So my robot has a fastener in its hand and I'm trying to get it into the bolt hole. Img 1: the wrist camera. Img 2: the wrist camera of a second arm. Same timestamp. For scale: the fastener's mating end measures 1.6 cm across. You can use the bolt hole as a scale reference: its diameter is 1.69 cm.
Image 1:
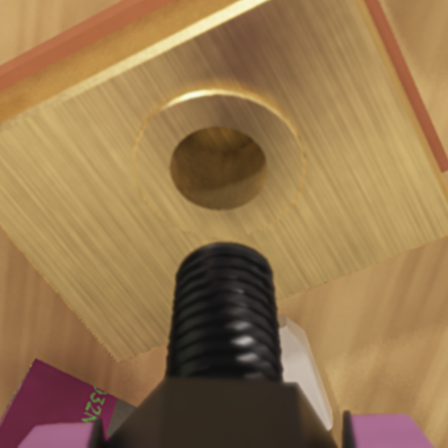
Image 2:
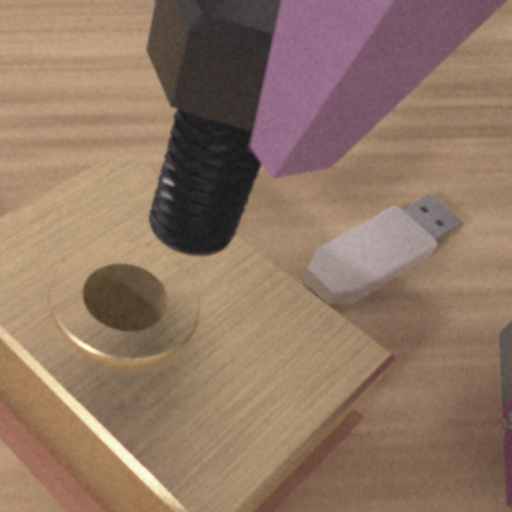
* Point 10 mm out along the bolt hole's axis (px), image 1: (215, 203)
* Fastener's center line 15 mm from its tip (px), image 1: (224, 352)
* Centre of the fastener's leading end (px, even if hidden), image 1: (224, 278)
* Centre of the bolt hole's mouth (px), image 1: (218, 170)
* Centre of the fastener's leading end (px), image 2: (190, 227)
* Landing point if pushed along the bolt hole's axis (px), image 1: (228, 219)
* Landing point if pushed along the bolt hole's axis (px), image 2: (172, 282)
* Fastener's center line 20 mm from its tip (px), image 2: (220, 134)
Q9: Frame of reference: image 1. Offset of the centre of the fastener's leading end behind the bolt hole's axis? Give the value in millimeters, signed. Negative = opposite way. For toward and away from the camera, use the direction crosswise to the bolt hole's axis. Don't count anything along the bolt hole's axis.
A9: 10
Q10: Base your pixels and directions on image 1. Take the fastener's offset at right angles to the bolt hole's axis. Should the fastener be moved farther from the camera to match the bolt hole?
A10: No
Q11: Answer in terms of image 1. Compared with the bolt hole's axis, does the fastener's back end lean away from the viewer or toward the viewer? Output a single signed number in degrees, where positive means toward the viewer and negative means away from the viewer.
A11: -0.9
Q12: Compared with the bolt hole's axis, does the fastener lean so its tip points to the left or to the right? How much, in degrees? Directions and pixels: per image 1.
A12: Left, 2.2 degrees
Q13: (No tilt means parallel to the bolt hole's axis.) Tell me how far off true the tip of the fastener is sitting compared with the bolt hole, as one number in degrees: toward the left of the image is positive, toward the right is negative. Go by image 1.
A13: 2.2°
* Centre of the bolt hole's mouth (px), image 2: (125, 296)
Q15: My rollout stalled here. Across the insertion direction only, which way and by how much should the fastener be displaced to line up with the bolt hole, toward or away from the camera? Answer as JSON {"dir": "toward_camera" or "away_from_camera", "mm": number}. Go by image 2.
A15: {"dir": "toward_camera", "mm": 7}
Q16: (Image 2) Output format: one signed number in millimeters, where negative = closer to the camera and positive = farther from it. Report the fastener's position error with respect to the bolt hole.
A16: 7
